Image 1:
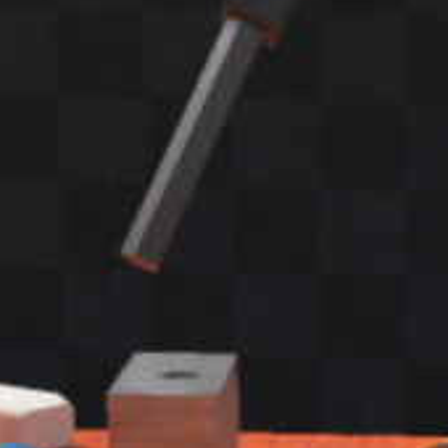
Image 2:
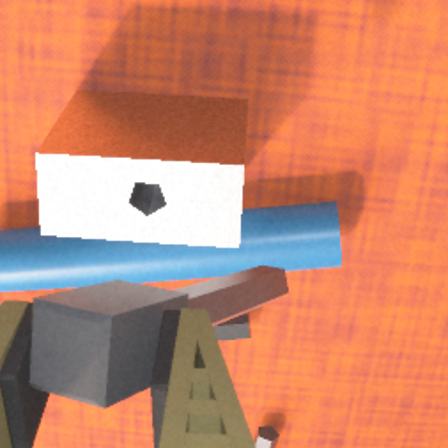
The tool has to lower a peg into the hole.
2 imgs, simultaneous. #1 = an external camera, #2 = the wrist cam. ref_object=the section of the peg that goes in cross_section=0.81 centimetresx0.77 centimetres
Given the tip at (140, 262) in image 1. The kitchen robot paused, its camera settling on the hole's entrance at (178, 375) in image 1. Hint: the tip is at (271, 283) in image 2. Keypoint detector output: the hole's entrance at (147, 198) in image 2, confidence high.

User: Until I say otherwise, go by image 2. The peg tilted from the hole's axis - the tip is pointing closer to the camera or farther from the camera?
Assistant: Farther
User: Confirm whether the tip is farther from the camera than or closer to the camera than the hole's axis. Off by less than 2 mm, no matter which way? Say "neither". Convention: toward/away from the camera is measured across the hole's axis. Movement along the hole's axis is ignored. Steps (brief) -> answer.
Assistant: Image 2: tip at (271, 283), hole at (147, 198)
Image 1: tip at (140, 262), hole at (178, 375)
Let g be the gap along the axis, d the offset away from image 2's camera, and s the offset to the right in image 2
s ≈ 29.6 mm
In image 2 it looks 9.7 mm out along the axis: 0.47 g + 0.87 d - 0.15 s = 9.7
In image 1 it looks 21.9 mm out along the axis: 0.98 g + 0.03 d - 0.17 s = 21.9
Solving: g = 27.4 mm, d = 1.4 mm
Answer: neither
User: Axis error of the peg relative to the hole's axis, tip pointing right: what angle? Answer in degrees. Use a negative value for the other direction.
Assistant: 24
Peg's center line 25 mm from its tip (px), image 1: (192, 149)
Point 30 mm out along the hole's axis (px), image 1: (175, 230)
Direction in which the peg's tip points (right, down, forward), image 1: [-0.37, 0.91, -0.17]
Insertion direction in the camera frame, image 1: [-0.03, 0.96, 0.26]
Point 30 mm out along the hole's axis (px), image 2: (128, 264)
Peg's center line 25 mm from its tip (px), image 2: (223, 299)
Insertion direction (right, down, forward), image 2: [0.01, -0.44, 0.90]
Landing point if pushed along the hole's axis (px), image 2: (271, 220)
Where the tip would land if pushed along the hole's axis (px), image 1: (143, 401)
